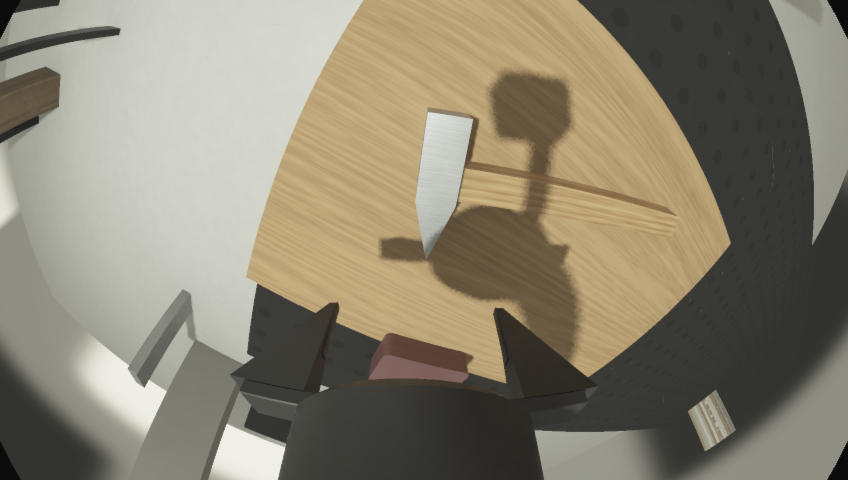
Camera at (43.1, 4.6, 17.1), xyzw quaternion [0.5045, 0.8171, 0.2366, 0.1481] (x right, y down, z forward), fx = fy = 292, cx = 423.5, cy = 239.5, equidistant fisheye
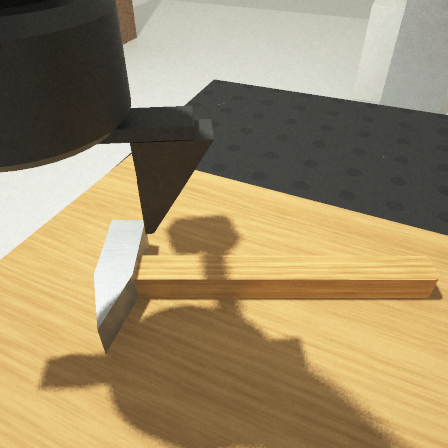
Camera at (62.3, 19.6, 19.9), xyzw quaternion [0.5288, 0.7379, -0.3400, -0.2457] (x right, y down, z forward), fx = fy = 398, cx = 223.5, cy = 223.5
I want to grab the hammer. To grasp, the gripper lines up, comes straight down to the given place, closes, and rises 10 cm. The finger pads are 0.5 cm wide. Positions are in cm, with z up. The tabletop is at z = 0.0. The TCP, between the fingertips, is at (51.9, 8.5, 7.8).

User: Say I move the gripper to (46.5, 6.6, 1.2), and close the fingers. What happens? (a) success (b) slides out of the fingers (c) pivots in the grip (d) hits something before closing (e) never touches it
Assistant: a

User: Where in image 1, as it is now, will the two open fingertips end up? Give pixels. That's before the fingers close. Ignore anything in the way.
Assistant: (365, 144) and (493, 149)

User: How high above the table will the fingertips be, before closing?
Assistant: 1.2 cm
